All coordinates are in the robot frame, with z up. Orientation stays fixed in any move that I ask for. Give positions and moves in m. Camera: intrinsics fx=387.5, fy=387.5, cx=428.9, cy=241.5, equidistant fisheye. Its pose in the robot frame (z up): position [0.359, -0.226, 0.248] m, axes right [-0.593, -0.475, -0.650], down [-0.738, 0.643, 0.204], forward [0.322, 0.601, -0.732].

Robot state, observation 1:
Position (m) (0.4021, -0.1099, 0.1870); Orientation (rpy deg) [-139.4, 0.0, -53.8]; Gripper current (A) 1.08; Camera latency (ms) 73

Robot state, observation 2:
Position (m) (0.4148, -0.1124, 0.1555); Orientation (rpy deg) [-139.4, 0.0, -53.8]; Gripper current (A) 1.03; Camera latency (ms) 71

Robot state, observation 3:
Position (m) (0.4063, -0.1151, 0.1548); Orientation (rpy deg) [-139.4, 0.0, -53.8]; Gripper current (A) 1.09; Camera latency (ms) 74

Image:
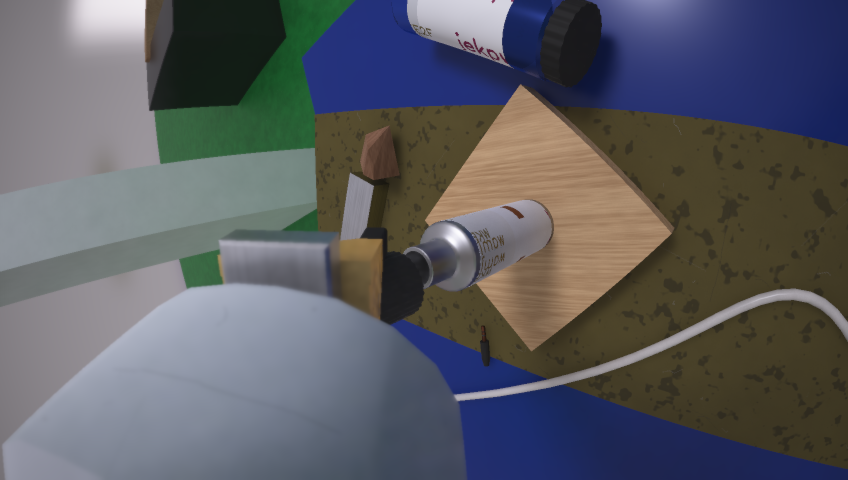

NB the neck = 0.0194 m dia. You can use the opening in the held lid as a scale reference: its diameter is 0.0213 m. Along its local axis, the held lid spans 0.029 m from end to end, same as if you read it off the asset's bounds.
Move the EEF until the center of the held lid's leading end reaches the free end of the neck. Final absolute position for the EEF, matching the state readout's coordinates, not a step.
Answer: (0.4115, -0.1114, 0.1380)
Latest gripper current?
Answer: 1.09 A
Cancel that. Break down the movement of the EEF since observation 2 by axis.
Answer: (-0.0085, -0.0027, -0.0007)
